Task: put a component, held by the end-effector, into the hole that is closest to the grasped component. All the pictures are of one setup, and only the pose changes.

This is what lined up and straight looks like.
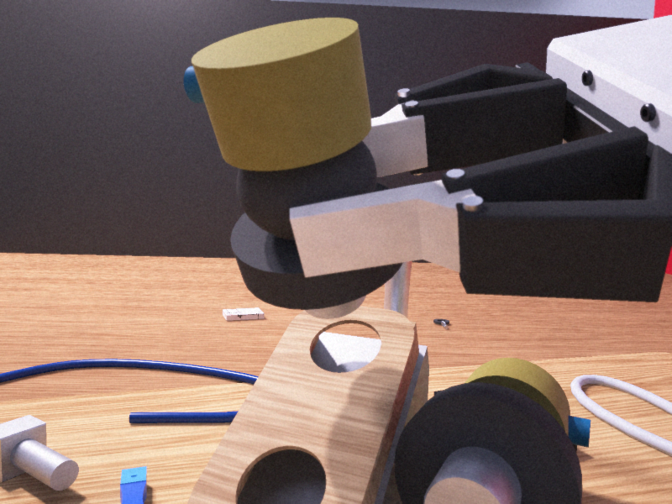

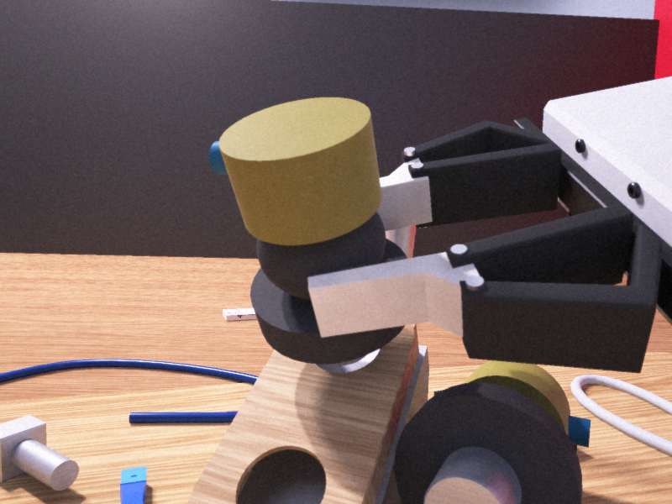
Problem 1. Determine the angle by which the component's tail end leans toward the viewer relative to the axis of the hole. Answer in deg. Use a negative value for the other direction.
0

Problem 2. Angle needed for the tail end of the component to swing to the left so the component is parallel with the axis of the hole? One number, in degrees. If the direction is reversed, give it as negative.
0

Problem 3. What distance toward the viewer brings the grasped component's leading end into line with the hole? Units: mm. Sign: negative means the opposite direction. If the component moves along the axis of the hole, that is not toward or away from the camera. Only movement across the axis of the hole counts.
0.1

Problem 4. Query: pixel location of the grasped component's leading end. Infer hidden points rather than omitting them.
[344, 342]

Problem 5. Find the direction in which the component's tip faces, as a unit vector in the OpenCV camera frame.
[0.17, 0.81, 0.57]

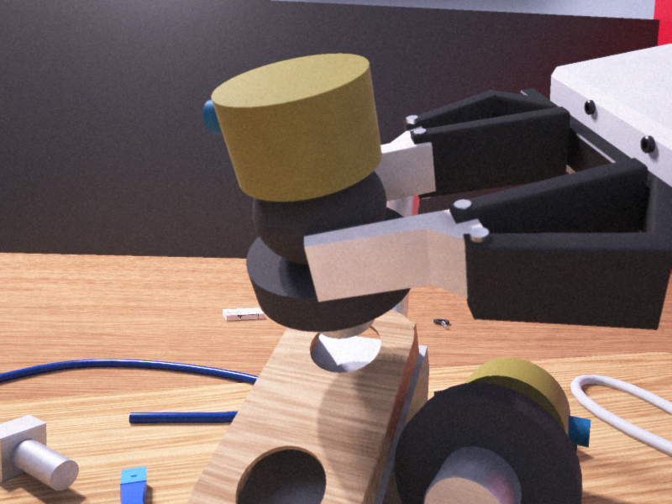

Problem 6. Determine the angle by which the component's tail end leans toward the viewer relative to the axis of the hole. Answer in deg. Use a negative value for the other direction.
-1

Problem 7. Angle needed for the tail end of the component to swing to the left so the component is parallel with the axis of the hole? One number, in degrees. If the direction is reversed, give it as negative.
0

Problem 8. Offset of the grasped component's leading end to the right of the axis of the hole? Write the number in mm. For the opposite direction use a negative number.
2.3

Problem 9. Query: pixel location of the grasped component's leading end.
[344, 316]

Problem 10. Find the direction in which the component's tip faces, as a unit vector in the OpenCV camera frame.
[0.18, 0.82, 0.55]

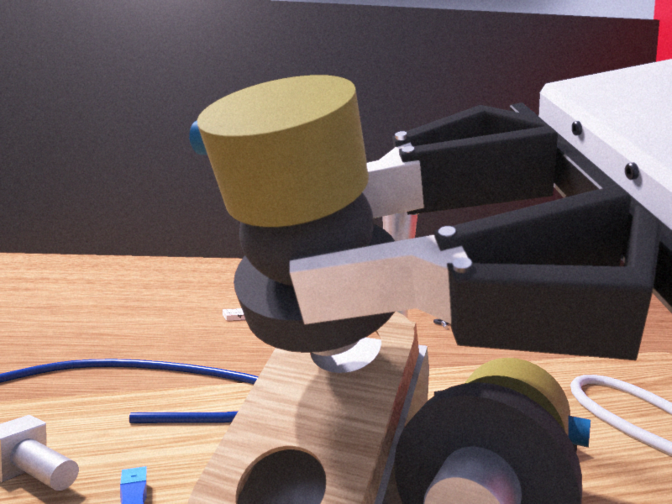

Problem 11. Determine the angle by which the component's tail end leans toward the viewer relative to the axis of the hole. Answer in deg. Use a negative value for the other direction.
0

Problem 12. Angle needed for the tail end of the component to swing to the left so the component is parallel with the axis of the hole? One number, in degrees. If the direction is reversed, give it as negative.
0

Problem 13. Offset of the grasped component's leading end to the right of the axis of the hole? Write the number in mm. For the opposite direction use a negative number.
-3.5

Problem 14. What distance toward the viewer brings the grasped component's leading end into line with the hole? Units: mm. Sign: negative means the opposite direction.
-1.8

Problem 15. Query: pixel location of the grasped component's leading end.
[332, 332]

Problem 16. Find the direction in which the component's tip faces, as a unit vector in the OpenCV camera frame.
[0.17, 0.81, 0.56]

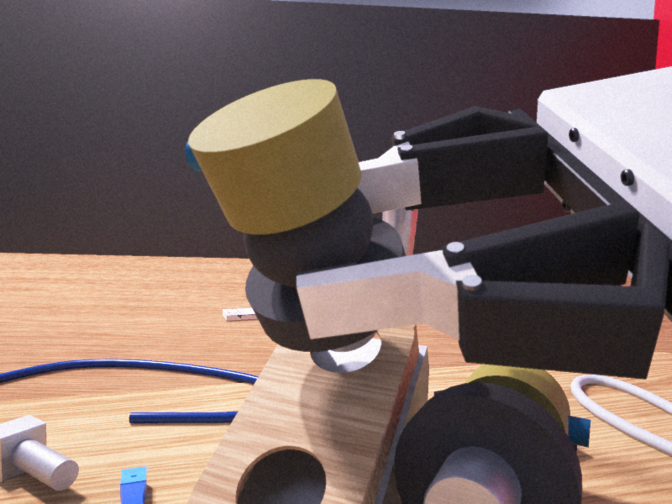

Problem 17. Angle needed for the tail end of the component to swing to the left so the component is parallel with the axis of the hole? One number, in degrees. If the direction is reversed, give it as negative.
-7

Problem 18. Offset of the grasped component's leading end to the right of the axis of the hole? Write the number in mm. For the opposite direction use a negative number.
2.9

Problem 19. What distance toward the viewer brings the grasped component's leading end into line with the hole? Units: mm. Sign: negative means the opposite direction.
0.5

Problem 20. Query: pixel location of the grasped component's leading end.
[348, 328]

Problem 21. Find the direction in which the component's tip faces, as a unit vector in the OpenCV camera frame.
[0.29, 0.78, 0.56]

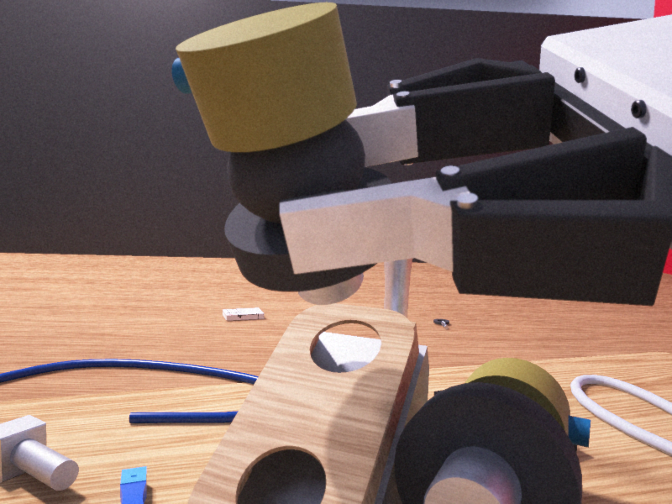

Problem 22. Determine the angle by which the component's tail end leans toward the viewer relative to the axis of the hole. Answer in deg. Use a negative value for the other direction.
-2

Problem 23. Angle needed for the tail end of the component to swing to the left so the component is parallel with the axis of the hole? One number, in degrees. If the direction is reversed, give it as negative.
-3

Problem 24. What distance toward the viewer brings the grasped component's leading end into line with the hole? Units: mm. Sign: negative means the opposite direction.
3.0

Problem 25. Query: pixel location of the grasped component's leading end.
[330, 284]

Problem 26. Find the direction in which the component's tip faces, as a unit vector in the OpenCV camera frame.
[0.22, 0.82, 0.53]

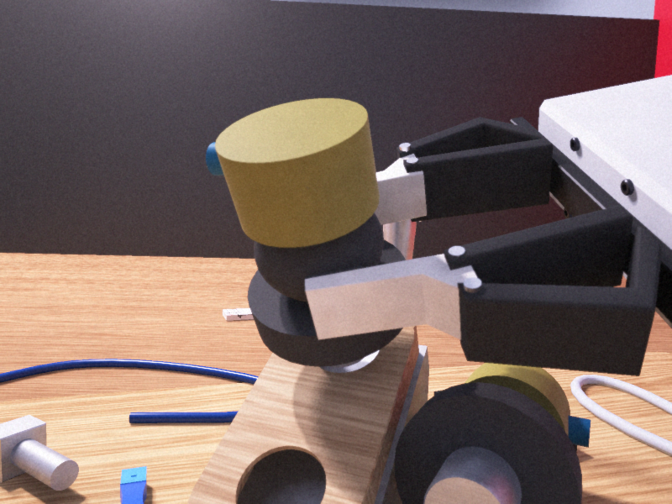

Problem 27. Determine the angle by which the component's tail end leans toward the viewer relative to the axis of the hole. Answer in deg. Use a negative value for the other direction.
0

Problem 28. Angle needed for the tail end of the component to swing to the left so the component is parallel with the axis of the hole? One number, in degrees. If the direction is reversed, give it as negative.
0

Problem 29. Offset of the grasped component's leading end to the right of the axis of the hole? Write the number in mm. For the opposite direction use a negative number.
-0.9

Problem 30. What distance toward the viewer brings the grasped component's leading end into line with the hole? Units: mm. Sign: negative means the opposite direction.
-0.8

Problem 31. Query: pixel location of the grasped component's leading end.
[342, 344]

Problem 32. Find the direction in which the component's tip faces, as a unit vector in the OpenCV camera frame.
[0.17, 0.80, 0.57]

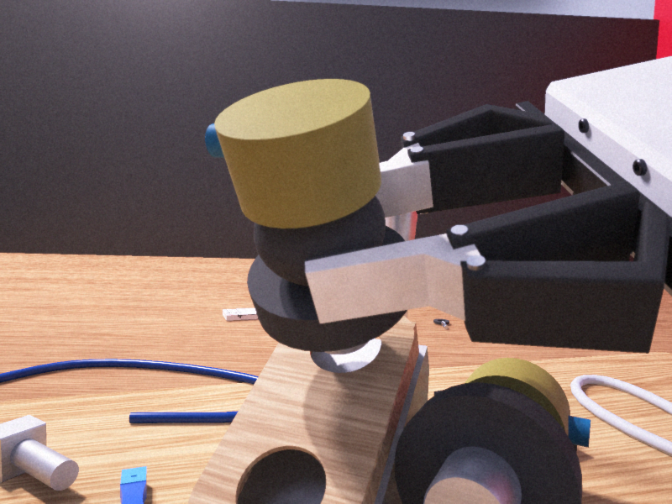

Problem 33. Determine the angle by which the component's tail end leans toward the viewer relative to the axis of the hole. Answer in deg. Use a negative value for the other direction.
0

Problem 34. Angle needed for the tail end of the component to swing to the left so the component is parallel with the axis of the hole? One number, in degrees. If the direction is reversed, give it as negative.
0

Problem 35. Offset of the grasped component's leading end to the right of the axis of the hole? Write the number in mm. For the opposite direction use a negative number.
0.5

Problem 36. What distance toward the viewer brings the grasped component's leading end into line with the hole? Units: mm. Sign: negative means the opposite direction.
-0.2

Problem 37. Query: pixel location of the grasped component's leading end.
[343, 332]

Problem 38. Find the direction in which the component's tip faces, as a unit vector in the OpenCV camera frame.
[0.17, 0.81, 0.57]
